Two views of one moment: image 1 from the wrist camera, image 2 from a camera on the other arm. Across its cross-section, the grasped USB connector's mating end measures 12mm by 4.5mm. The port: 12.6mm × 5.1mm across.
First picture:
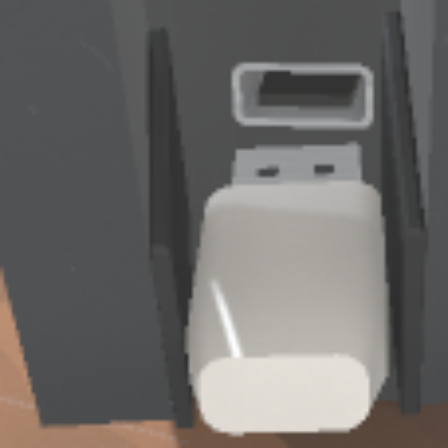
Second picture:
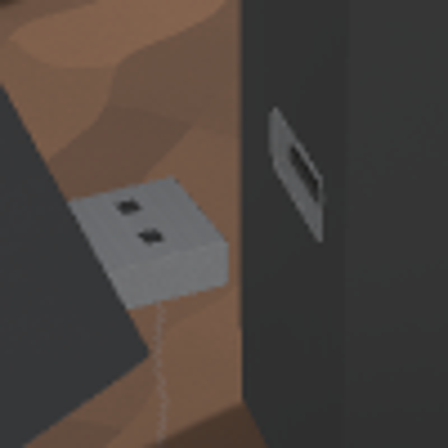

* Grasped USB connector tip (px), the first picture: x=298, y=166
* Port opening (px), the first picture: x=302, y=95
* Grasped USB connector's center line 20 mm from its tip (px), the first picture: x=292, y=264
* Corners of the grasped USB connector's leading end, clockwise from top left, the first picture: x=235, y=148, x=359, y=142, x=361, y=185, x=239, y=190
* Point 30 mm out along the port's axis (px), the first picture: x=255, y=233
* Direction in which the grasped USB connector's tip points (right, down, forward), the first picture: [0.08, -0.56, 0.82]
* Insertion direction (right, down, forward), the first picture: [0.19, -0.56, 0.81]
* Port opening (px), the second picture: x=297, y=173
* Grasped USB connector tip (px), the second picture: x=201, y=229
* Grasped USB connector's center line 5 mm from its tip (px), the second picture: x=148, y=242
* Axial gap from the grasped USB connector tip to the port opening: 9 mm
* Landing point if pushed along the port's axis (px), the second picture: x=300, y=211
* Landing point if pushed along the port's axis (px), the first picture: x=311, y=127
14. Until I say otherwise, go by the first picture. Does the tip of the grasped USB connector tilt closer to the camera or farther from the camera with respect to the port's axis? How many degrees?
2° farther
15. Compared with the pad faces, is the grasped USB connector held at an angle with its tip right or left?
Right
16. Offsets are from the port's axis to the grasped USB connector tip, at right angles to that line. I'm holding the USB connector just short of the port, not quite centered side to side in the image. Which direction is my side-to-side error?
Rightward.
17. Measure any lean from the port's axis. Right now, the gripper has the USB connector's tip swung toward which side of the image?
Left
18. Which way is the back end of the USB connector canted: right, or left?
It's canted right.
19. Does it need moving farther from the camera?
No.
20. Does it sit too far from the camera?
Yes.
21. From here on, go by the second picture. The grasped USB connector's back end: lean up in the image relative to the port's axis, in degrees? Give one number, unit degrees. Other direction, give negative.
-4
